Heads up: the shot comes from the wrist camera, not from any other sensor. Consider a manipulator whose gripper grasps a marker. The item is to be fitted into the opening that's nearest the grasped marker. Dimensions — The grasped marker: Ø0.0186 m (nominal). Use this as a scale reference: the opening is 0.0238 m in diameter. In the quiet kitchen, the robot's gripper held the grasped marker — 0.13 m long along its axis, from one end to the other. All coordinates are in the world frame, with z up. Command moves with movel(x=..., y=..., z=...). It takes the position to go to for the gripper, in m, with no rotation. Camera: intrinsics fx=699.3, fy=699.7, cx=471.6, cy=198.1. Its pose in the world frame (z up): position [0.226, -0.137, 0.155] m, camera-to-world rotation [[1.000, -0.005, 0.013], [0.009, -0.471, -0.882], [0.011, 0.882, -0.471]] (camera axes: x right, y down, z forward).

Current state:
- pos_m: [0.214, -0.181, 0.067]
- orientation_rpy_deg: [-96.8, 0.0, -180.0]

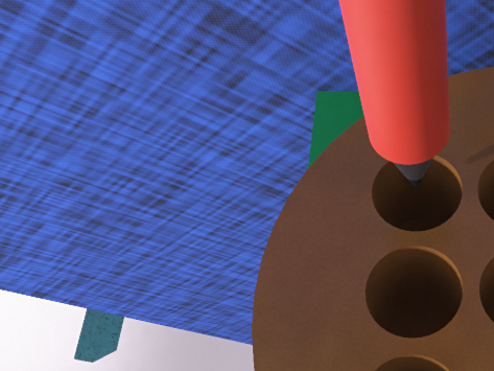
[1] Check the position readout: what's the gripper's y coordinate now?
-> -0.181

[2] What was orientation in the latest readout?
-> [-96.8, 0.0, -180.0]

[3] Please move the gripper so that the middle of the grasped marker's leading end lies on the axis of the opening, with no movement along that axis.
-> movel(x=0.214, y=-0.181, z=0.068)
